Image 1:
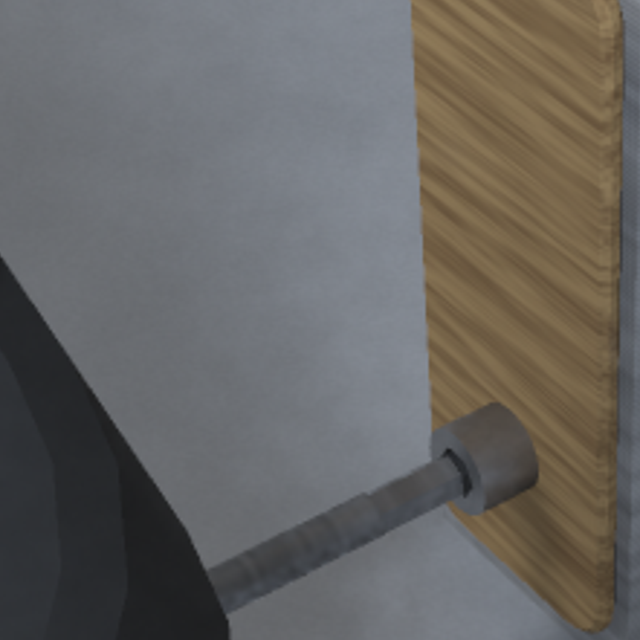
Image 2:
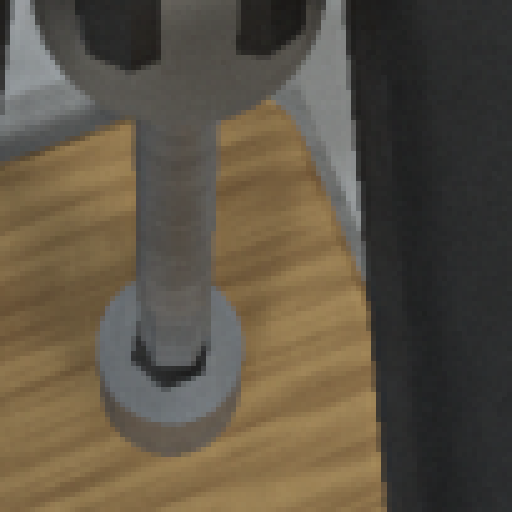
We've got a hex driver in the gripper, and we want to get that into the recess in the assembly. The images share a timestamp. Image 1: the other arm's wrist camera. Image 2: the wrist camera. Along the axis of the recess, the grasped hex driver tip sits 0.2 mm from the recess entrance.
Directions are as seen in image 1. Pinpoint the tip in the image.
[453, 474]

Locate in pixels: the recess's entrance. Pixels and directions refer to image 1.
[456, 472]

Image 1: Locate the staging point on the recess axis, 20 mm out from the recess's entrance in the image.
[291, 554]

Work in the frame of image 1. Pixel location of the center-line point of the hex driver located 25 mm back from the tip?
[245, 577]

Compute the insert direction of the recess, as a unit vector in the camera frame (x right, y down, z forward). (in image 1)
[0.81, -0.43, 0.39]

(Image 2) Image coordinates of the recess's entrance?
[170, 345]

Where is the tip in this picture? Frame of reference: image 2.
[173, 335]

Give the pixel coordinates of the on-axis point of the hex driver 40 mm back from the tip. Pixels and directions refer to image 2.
[177, 73]

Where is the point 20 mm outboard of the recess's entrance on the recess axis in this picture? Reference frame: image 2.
[171, 229]

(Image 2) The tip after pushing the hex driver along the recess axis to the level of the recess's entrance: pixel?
[173, 336]

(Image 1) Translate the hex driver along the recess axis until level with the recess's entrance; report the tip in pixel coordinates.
[454, 473]

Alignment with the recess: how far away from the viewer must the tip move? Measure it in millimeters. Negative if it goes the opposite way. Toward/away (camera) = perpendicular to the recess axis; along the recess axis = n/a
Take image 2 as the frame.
-1

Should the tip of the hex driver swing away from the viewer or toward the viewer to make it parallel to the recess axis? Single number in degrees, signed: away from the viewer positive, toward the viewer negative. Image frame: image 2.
0

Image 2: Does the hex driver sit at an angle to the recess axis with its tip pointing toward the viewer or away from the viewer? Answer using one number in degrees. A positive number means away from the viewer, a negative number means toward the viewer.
0

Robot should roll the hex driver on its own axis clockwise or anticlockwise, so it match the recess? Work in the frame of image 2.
anticlockwise

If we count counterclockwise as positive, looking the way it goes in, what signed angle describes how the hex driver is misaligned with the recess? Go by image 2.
-21°
